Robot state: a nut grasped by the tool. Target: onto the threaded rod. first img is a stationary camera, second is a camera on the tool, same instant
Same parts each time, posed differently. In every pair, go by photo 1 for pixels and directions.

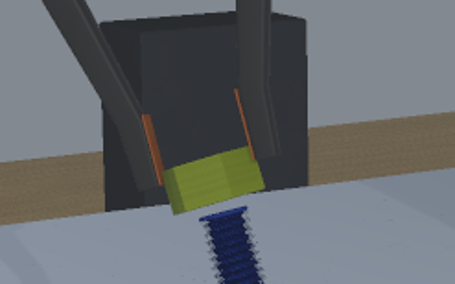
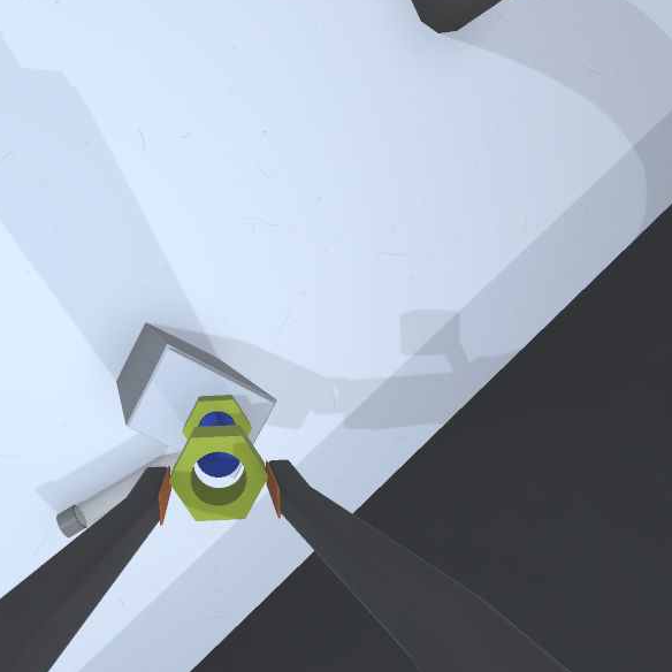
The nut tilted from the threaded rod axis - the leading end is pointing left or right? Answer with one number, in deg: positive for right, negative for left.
2
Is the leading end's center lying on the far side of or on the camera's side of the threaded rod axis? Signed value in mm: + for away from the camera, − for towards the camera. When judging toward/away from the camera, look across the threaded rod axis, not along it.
-2
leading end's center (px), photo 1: (219, 202)
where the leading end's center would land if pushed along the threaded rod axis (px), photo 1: (221, 212)
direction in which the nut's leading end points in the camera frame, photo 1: [0.28, 0.96, -0.04]
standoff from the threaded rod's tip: 4 mm

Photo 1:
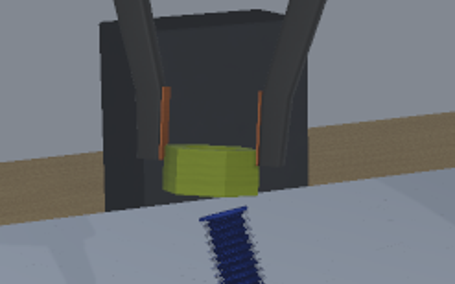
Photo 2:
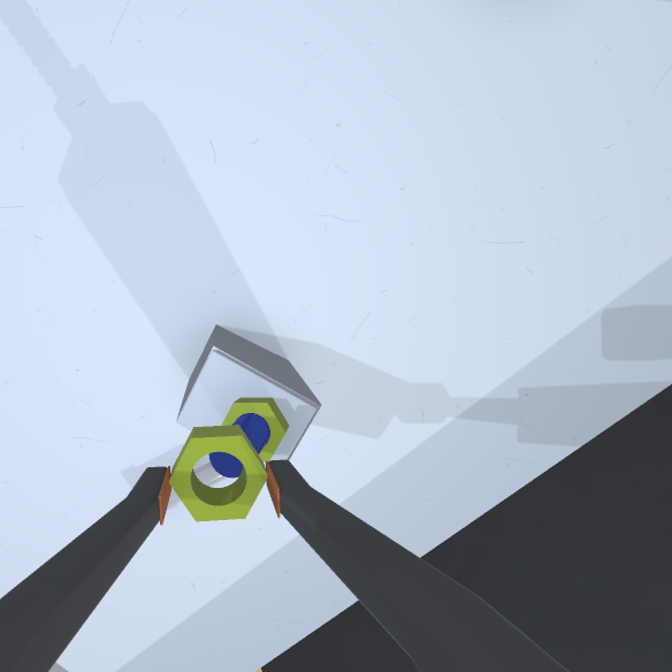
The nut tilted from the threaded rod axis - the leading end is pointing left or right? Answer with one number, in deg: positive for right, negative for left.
-17
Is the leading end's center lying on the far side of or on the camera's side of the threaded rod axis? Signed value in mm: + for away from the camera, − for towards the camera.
0
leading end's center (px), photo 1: (209, 192)
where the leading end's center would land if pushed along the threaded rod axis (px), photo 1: (215, 213)
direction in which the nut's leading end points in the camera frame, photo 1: [-0.04, 1.00, 0.06]
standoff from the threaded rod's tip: 8 mm
